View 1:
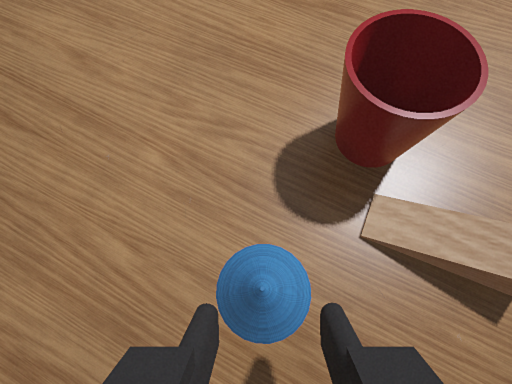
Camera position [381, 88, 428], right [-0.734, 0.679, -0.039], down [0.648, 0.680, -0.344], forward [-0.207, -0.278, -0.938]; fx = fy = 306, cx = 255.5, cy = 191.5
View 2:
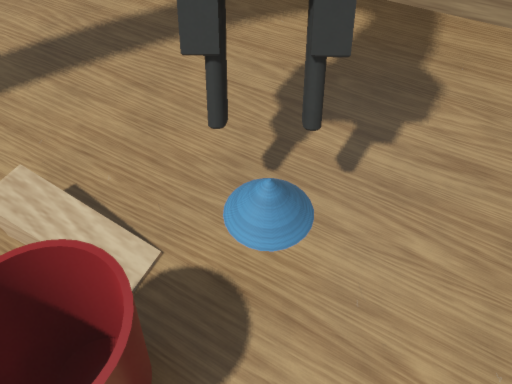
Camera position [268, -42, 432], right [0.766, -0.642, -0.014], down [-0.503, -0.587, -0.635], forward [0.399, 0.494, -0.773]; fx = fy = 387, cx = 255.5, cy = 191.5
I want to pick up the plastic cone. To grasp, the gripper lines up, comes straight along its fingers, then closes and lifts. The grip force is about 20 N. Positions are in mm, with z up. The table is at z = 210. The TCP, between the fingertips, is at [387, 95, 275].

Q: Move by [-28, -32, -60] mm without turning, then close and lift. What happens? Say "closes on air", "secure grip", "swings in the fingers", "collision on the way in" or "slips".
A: collision on the way in

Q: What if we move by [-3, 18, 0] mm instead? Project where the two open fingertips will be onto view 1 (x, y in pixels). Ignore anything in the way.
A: [249, 355] and [354, 355]

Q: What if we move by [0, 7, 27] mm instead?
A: [219, 346] and [344, 346]
